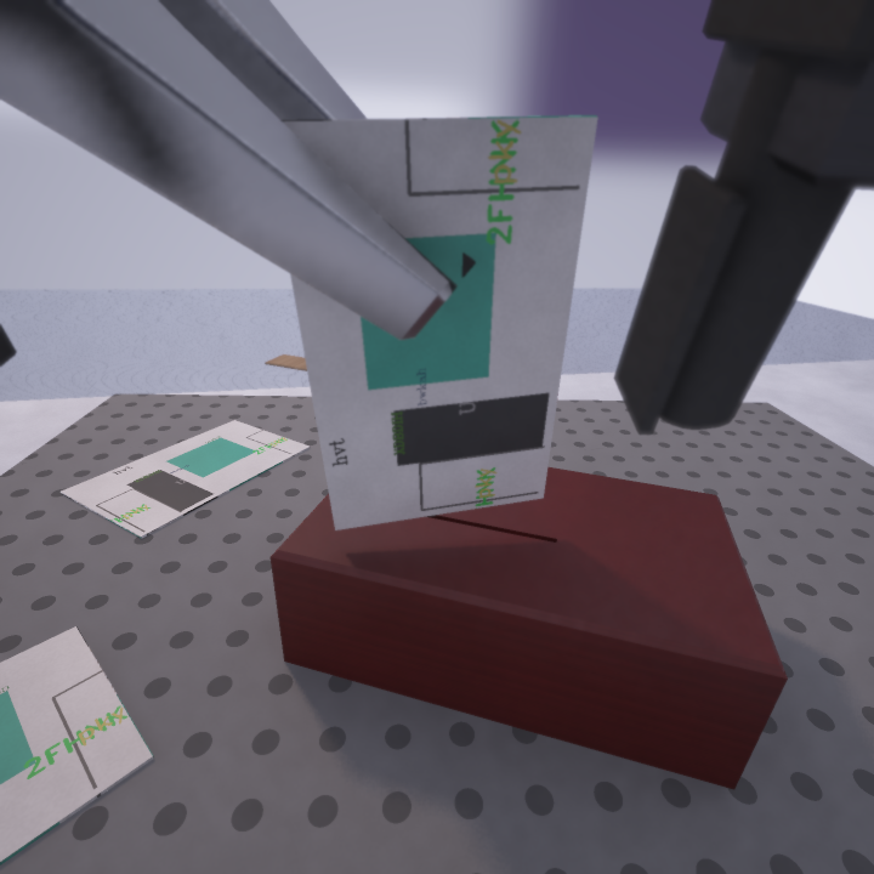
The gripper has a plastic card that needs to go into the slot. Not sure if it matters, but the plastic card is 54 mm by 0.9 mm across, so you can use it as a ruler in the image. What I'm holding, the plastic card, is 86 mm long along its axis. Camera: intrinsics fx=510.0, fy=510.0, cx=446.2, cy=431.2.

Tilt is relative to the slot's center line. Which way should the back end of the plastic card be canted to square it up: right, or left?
It should be canted right.
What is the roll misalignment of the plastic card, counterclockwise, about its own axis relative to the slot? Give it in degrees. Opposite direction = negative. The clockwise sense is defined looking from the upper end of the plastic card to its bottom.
28
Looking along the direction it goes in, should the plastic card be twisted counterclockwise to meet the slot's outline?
No.
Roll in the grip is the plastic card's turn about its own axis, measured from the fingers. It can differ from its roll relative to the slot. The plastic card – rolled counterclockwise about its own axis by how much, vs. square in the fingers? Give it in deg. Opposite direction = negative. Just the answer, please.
28
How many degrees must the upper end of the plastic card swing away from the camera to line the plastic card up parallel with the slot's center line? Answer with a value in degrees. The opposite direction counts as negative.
9
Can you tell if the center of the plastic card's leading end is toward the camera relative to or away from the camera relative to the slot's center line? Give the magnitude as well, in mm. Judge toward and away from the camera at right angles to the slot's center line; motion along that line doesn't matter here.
toward, 6.1 mm
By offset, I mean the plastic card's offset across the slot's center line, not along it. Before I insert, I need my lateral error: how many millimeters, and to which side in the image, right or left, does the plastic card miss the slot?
3.2 mm, left
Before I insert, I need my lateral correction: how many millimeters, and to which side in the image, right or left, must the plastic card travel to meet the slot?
3.2 mm, right
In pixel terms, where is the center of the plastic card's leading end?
(442, 513)
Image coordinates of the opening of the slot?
(454, 520)
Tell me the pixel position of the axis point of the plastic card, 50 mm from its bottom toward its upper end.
(441, 329)
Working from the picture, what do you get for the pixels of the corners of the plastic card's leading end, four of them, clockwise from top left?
(341, 527), (537, 497), (538, 499), (341, 530)
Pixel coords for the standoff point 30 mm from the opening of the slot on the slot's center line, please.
(460, 419)
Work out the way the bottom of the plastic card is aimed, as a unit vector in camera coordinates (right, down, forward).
[0.00, 0.82, 0.57]
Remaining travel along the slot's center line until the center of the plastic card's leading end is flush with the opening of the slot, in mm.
6.4 mm
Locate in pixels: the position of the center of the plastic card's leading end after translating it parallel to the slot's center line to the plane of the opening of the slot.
(441, 533)
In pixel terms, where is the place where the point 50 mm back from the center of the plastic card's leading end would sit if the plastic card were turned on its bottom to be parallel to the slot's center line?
(452, 317)
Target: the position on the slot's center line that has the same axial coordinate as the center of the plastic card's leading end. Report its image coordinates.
(455, 500)
